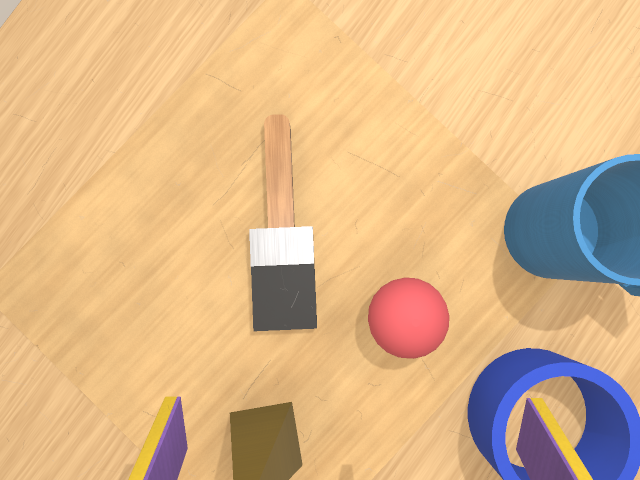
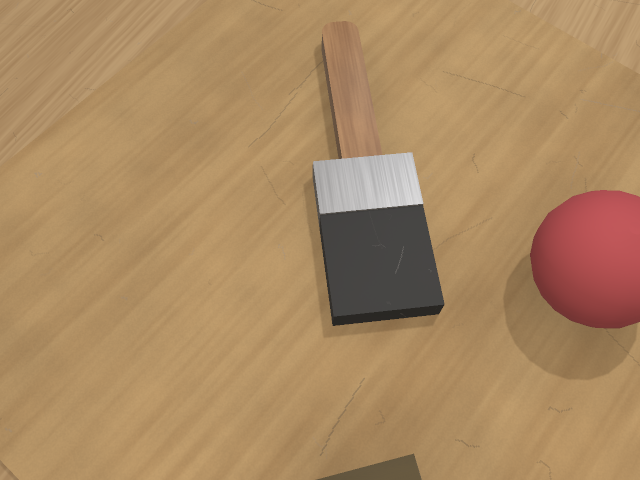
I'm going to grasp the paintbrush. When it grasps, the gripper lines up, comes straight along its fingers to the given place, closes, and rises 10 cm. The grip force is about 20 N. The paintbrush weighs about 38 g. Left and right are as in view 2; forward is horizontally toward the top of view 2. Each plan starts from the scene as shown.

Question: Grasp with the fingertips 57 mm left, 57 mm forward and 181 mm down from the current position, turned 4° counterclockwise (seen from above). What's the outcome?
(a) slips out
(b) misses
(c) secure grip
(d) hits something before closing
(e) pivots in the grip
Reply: c

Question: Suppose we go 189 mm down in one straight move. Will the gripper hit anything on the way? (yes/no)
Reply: yes

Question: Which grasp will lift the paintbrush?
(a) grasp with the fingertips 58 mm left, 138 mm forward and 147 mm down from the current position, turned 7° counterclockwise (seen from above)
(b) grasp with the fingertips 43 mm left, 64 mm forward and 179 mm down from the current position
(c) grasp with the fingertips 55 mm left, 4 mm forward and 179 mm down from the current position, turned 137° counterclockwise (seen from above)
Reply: (b)

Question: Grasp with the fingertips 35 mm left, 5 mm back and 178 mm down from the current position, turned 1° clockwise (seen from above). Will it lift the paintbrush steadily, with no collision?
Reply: No.

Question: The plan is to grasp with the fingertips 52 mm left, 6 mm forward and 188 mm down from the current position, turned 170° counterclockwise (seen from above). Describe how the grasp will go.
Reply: A finger hits the table on the way in.

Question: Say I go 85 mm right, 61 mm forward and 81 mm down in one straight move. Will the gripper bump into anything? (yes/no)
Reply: no
